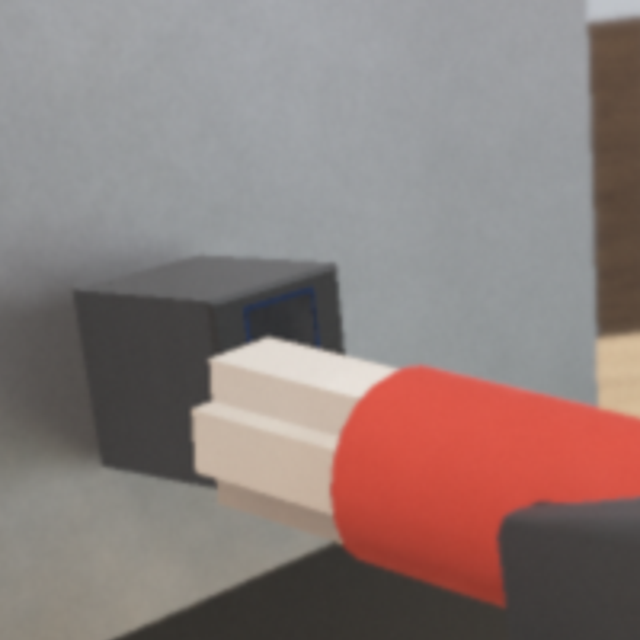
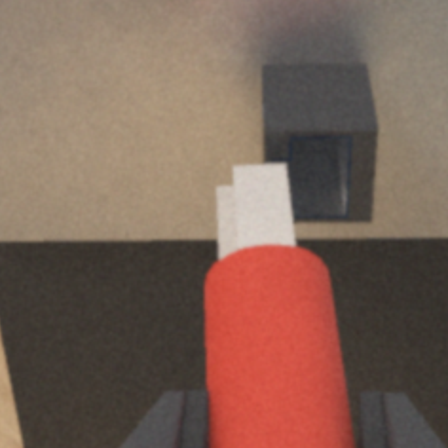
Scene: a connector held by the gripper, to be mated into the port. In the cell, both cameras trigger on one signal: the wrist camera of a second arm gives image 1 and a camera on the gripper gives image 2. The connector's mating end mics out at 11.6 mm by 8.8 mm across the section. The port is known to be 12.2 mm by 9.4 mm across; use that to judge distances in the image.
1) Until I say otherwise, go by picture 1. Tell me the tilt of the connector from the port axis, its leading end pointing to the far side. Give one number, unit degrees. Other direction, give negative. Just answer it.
-5
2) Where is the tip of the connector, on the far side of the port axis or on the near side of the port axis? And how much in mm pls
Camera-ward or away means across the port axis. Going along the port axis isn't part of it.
6.9 mm to the near side
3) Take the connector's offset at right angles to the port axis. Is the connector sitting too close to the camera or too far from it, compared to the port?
Too close
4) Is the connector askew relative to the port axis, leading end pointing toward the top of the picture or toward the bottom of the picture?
Up
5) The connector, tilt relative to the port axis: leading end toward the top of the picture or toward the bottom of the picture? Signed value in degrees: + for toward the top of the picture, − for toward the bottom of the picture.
+6
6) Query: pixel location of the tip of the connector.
[240, 420]
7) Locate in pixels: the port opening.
[287, 377]
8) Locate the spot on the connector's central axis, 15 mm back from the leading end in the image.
[390, 463]
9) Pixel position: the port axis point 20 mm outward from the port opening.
[477, 400]
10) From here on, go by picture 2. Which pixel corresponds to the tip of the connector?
[259, 197]
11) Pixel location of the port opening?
[319, 178]
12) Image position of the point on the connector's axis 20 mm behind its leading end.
[270, 315]
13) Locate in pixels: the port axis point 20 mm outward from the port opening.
[328, 277]
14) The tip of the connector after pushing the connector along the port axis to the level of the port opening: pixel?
[259, 187]
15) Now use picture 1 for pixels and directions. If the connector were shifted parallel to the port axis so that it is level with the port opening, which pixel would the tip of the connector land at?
[220, 417]
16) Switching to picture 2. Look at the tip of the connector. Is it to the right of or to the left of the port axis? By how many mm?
7.9 mm left
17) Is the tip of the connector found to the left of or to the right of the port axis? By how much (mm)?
7.9 mm left
